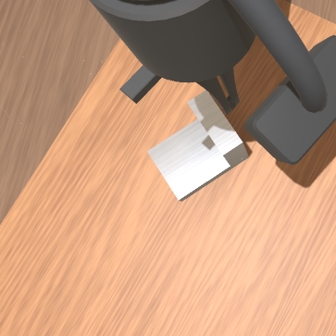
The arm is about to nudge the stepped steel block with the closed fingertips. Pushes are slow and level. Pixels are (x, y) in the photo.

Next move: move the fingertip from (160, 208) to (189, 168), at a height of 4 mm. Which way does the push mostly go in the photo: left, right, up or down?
up

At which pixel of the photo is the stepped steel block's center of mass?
(208, 142)

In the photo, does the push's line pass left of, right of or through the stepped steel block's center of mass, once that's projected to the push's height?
Through it

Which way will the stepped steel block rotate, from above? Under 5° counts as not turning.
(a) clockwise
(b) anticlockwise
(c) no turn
c
